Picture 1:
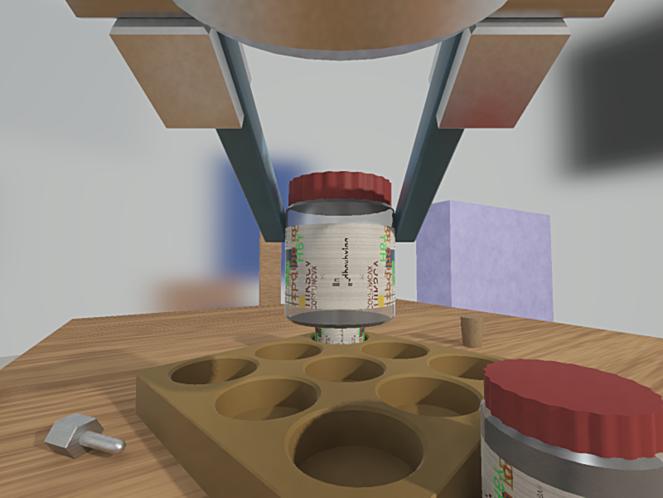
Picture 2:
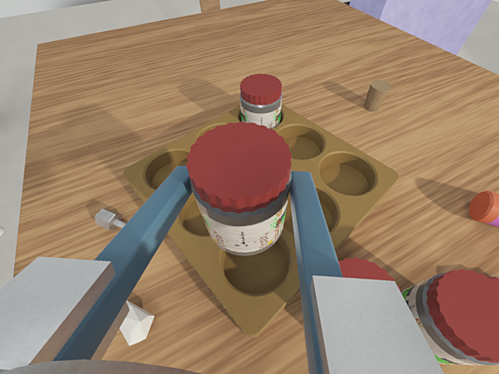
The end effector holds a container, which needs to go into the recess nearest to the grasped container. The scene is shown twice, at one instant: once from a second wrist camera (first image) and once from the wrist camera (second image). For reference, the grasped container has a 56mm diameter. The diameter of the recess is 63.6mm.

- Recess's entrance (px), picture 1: (355, 437)
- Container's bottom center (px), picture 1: (340, 317)
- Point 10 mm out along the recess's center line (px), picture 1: (355, 415)
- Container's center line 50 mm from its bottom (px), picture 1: (340, 220)
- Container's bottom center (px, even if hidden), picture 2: (245, 219)
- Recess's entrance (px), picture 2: (255, 256)
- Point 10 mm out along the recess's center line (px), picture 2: (255, 252)
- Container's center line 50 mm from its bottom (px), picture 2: (241, 178)
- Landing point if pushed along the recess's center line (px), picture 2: (248, 247)
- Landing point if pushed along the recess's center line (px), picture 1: (340, 428)
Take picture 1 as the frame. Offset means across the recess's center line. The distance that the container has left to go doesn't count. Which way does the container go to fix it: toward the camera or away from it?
Toward the camera, 7.3 mm.
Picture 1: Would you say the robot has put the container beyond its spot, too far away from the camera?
Yes
